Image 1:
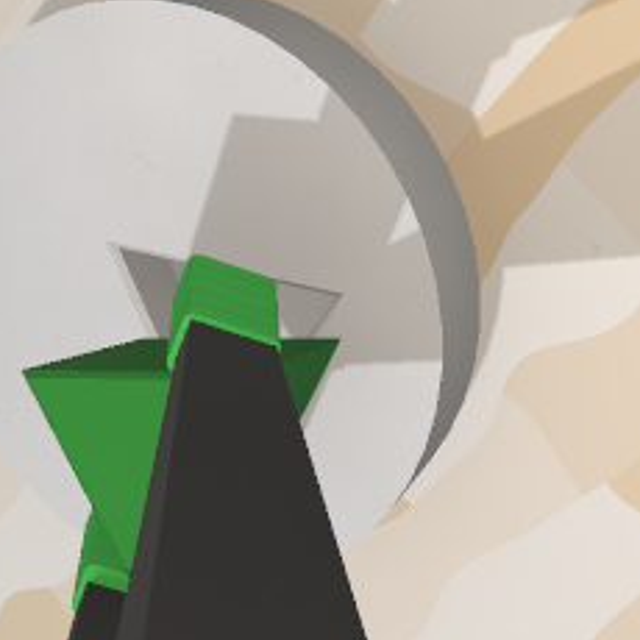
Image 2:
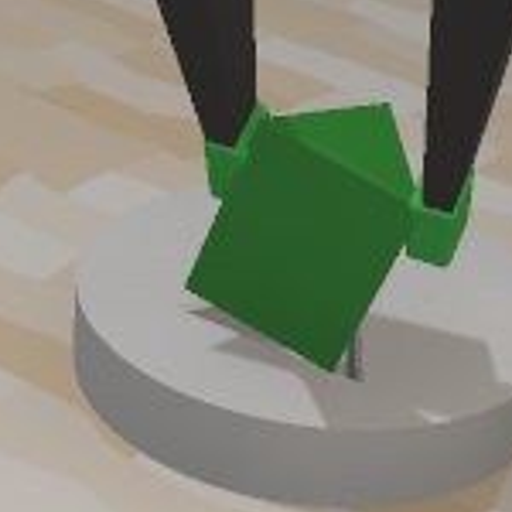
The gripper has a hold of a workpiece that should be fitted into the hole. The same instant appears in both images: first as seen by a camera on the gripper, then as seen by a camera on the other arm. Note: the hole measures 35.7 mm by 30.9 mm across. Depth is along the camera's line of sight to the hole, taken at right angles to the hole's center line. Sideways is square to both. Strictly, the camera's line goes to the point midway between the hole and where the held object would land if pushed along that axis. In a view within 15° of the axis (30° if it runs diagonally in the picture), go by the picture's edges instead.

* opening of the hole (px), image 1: [216, 339]
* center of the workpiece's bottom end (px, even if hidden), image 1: [243, 399]
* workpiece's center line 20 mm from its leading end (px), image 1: [191, 423]
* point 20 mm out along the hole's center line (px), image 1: [141, 391]
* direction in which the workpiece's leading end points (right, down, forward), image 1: [0.36, 0.08, 0.93]
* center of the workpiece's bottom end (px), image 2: [273, 309]
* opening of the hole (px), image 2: [297, 318]
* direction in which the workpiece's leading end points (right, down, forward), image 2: [-0.33, 0.68, 0.65]
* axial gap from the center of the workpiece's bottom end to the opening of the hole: 5.9 mm
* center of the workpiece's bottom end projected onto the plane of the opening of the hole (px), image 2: [270, 338]
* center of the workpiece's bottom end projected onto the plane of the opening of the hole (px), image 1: [263, 383]
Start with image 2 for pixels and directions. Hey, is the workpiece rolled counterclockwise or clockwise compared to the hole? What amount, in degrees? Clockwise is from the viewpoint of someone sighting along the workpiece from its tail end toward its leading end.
11° counterclockwise
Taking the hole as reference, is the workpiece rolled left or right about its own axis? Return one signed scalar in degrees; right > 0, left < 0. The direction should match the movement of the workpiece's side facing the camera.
+11
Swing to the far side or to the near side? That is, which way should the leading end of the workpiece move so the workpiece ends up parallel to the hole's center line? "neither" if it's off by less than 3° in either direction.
near side
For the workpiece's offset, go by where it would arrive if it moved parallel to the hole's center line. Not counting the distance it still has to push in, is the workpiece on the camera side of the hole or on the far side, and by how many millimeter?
On the camera side, 8.1 mm.
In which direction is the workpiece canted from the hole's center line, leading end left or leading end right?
left
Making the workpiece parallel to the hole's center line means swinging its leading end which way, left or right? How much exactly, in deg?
16° right
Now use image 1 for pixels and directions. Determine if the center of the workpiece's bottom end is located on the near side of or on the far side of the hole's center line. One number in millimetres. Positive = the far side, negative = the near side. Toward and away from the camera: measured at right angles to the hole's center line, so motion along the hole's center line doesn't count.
-2.2
